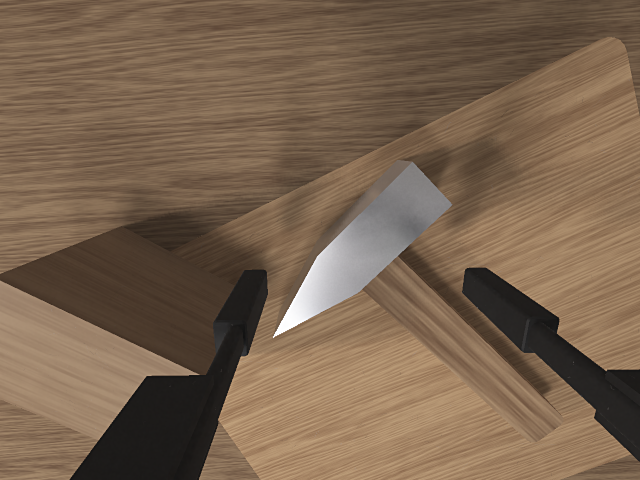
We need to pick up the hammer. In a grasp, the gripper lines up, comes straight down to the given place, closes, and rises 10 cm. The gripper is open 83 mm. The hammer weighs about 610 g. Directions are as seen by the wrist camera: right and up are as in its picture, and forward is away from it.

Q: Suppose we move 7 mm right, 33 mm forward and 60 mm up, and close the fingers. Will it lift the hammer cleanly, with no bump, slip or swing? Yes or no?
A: No

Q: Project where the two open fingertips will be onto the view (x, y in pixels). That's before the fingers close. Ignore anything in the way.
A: [290, 160] and [447, 159]

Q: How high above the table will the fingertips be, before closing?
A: 6 mm
